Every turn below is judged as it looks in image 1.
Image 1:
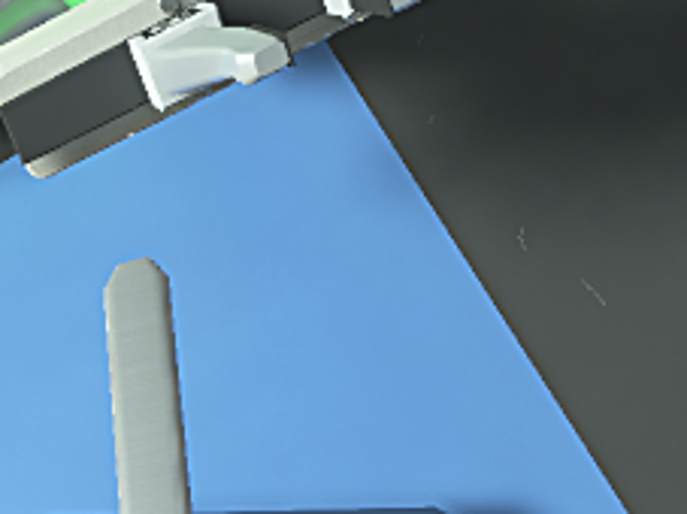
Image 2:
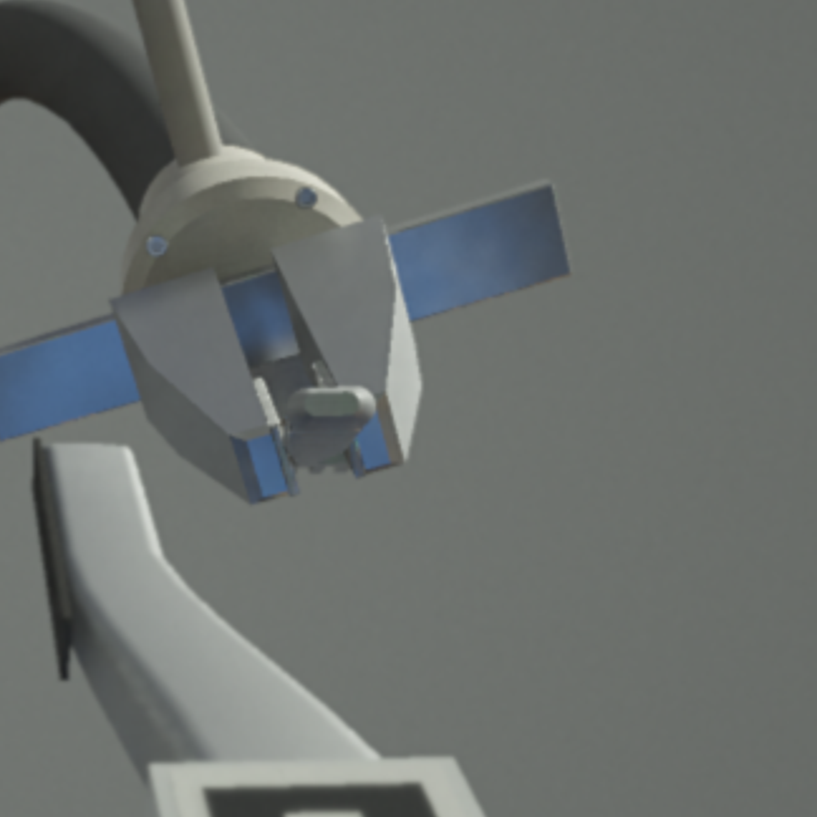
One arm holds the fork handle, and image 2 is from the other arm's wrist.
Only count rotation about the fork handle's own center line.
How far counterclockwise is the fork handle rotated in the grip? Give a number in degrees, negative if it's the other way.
14
